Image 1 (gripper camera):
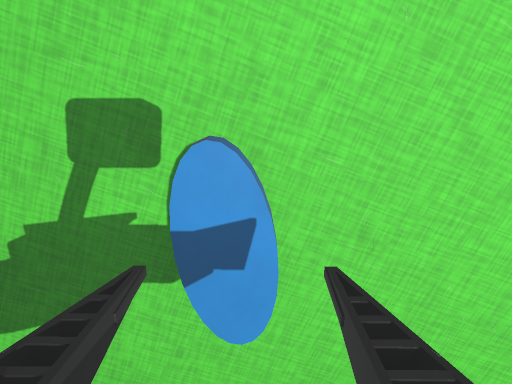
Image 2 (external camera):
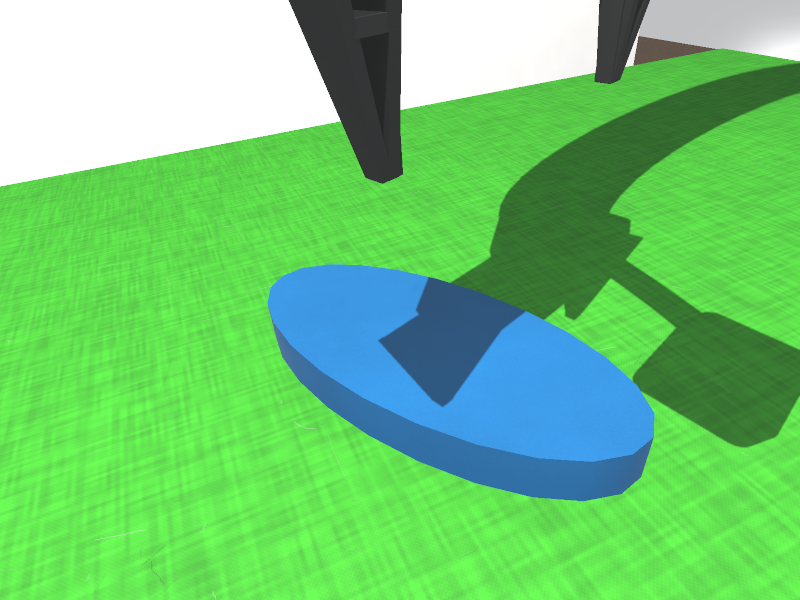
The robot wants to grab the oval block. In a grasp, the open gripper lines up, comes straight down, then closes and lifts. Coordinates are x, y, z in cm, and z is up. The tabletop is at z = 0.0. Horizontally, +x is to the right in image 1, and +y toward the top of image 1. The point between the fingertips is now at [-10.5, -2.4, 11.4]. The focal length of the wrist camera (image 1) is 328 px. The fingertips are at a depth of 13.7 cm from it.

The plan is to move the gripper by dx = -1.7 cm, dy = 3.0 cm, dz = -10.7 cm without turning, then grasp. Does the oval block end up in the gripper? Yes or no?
No
